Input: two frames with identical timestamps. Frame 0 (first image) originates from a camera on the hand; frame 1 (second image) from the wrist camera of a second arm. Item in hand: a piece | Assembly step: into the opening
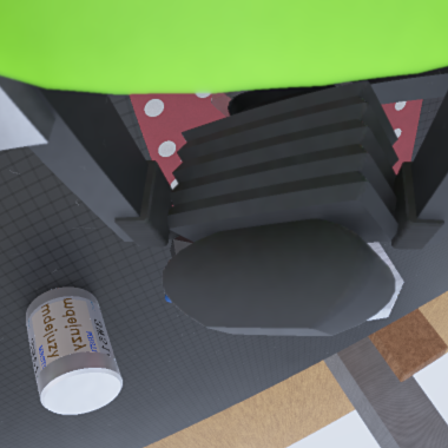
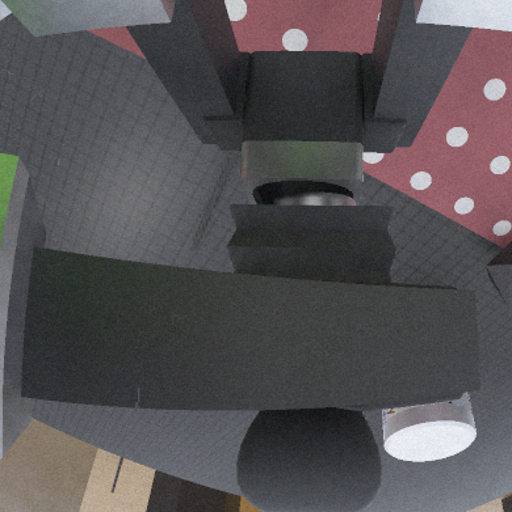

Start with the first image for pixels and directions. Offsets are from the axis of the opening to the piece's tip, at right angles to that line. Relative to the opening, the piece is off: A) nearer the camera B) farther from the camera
B
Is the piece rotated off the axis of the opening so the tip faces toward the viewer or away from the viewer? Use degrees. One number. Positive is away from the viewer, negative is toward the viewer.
-0.5
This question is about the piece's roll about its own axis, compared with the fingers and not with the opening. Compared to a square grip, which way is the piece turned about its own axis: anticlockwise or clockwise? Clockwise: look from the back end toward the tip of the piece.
anticlockwise
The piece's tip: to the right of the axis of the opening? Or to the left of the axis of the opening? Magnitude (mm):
2 mm right
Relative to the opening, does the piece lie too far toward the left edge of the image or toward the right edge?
It lies too far toward the right edge.
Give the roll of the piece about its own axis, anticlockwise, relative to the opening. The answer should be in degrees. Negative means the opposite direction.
0.2
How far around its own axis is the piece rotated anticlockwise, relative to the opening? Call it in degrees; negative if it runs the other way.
0.2
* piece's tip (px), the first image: (288, 115)
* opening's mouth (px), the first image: (284, 106)
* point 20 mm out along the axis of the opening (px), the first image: (277, 164)
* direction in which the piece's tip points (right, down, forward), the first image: [0.08, -0.97, 0.24]
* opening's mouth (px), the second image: (303, 205)
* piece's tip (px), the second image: (315, 211)
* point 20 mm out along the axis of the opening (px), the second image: (301, 295)
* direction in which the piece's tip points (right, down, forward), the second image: [0.01, -0.96, 0.28]
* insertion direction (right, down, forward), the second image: [0.02, -0.96, 0.29]
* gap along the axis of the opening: 1 mm
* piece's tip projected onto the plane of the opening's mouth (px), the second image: (315, 205)
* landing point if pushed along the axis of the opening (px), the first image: (289, 111)
